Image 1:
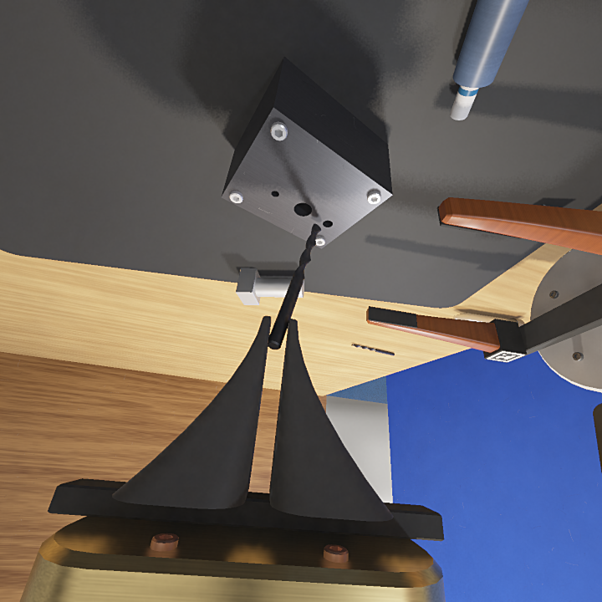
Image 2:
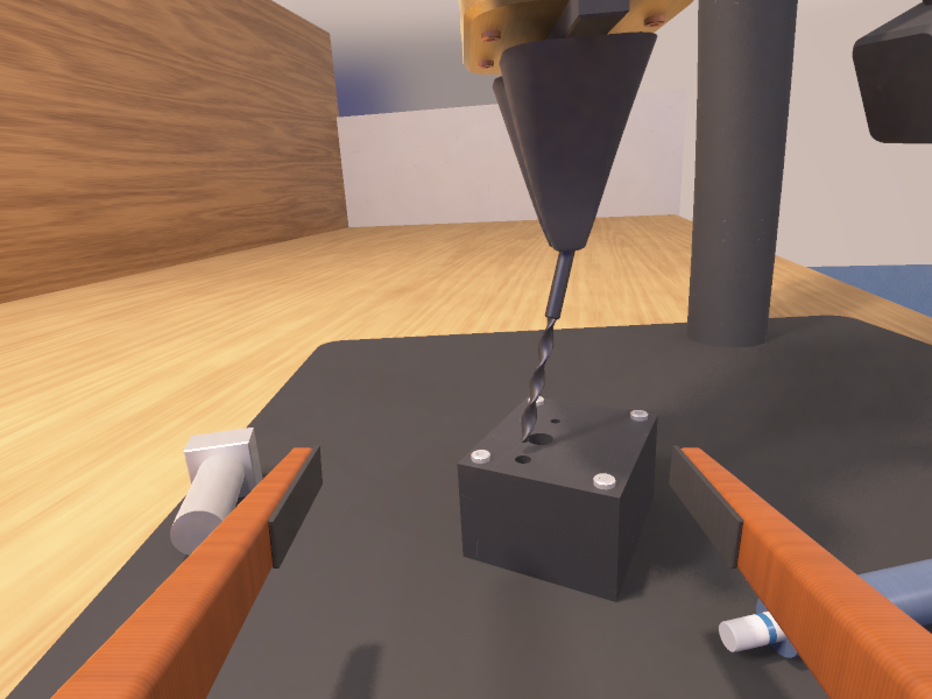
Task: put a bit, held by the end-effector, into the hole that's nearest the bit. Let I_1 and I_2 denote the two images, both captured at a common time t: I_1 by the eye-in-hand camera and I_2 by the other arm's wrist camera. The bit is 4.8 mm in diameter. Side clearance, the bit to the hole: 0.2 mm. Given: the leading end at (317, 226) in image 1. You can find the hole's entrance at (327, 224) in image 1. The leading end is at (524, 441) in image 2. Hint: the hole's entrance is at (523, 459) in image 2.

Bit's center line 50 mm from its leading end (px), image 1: (291, 298)
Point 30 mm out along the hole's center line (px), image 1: (325, 274)
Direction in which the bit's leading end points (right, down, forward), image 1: [0.23, -0.71, 0.67]
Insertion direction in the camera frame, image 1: [0.08, -0.89, 0.45]
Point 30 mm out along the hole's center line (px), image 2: (520, 367)
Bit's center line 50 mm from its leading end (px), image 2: (559, 285)
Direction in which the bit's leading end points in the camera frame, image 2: [-0.21, 0.97, 0.10]
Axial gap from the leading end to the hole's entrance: 4 mm
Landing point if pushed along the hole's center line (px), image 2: (524, 451)
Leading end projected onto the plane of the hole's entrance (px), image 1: (317, 221)
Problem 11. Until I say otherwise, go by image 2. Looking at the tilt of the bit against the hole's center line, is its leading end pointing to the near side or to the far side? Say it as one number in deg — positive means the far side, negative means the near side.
-13
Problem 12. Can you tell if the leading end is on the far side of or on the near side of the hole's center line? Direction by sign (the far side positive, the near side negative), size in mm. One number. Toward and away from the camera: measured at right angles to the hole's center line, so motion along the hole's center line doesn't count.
5
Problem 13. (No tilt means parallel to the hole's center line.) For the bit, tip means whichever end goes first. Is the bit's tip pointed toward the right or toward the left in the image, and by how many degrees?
Toward the left, 14°
